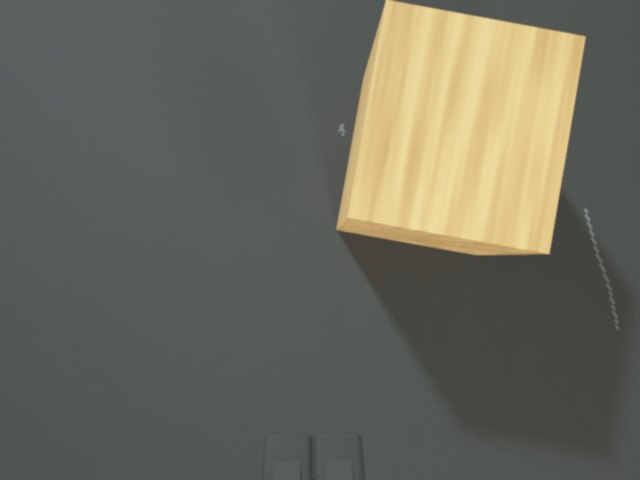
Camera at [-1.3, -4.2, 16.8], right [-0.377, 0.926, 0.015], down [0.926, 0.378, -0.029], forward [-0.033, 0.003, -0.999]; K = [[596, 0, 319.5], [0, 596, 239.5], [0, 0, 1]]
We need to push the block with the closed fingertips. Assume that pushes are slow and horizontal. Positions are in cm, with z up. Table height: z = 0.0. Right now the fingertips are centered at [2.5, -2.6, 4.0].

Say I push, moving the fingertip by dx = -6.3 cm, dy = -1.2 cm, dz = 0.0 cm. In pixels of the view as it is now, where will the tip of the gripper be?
[372, 156]

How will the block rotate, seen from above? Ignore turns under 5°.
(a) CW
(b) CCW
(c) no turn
a

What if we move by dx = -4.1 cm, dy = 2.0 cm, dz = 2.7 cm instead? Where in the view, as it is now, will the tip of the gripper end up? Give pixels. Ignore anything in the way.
[514, 320]

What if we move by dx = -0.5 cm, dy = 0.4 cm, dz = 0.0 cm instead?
[340, 436]

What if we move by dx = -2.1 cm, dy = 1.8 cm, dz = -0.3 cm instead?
[426, 385]
